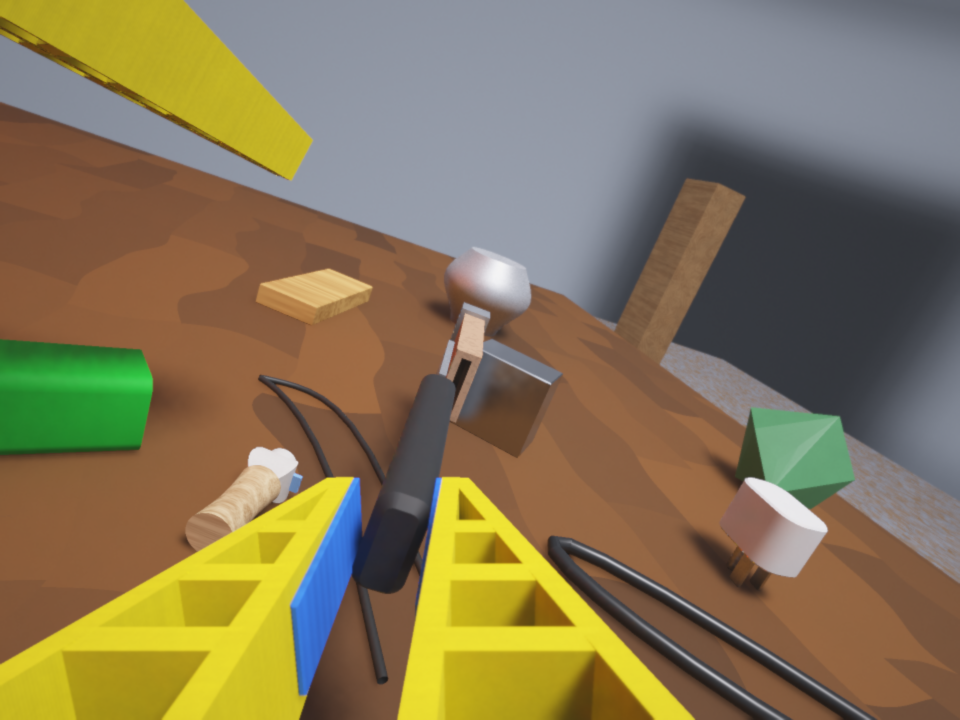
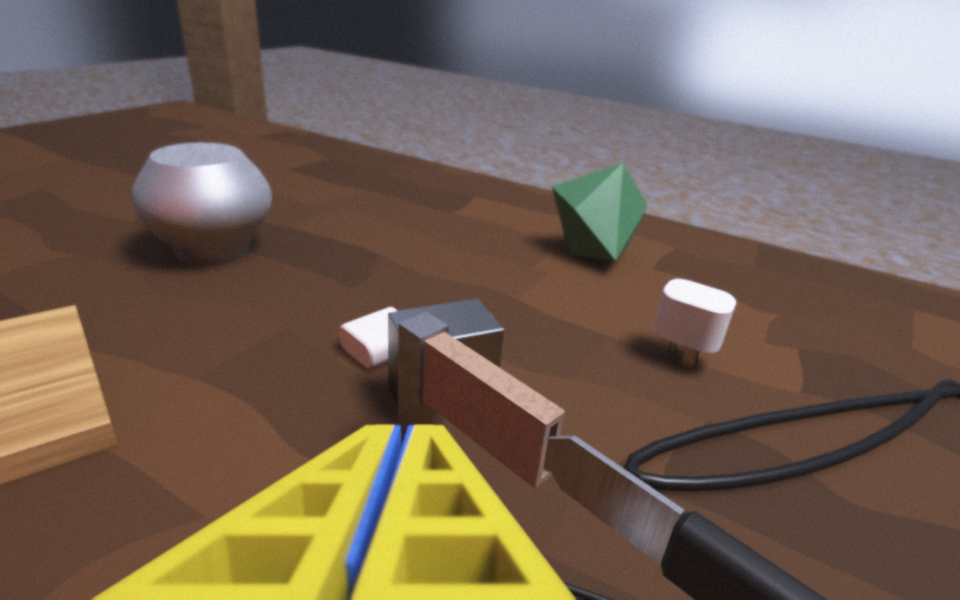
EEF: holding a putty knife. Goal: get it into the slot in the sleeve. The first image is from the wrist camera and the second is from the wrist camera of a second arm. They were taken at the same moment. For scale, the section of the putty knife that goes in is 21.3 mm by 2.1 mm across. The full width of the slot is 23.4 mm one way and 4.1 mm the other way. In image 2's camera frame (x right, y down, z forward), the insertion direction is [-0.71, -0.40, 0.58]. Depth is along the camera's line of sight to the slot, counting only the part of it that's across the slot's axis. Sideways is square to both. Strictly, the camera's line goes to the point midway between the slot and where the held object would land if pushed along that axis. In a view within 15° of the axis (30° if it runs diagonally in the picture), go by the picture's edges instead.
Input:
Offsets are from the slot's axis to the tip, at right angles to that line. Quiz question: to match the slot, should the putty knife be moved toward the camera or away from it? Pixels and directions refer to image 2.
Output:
Away from it
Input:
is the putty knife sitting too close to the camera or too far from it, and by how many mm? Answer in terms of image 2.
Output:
too close to the camera, 12.4 mm
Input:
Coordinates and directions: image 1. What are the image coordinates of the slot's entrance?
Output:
(456, 386)
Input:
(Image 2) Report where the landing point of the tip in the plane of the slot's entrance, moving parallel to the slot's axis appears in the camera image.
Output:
(537, 441)
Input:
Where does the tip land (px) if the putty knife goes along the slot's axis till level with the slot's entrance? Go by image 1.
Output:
(444, 357)
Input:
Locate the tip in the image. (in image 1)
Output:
(443, 361)
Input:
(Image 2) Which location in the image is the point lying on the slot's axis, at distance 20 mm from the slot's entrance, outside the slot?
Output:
(598, 485)
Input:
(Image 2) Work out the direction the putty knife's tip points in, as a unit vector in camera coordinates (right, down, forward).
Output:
[-0.71, -0.40, 0.58]
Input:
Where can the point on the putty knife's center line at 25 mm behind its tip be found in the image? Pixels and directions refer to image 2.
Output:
(613, 496)
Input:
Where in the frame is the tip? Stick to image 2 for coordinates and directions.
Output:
(547, 448)
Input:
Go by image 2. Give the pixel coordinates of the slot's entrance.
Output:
(549, 450)
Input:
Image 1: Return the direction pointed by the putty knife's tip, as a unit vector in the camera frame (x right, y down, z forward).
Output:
[0.03, -0.30, 0.95]
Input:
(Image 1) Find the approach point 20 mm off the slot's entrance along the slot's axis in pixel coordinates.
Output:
(452, 406)
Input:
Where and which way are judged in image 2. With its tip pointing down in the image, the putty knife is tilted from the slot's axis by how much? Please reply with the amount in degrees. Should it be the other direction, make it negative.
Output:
0
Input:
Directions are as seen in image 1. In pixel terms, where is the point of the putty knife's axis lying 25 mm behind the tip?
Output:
(437, 383)
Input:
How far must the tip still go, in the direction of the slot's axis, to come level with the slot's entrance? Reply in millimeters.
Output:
4.2 mm
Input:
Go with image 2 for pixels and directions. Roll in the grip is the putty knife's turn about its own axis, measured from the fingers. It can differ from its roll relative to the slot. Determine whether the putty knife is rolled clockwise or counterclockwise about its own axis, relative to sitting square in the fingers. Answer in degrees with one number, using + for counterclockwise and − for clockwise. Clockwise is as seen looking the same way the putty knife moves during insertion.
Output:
-21
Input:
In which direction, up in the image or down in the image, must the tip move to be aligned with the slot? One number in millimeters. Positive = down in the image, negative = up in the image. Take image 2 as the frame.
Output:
0.1
